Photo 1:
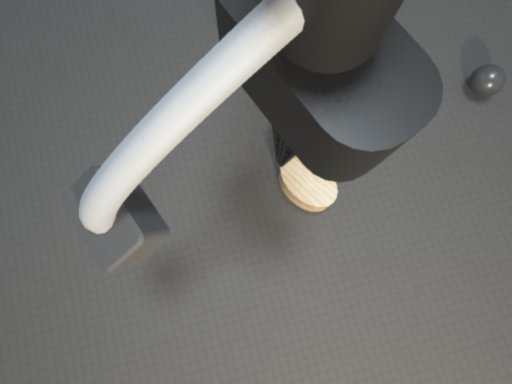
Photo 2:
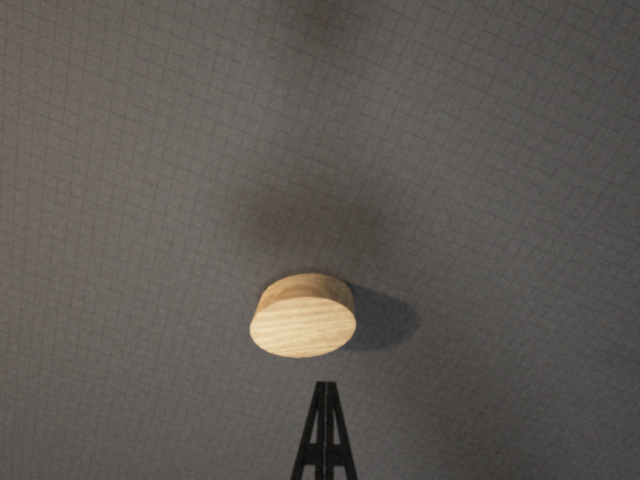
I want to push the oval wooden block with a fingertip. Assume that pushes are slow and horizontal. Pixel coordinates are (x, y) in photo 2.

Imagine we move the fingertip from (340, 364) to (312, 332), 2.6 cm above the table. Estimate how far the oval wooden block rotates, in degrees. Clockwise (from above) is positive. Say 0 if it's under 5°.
0
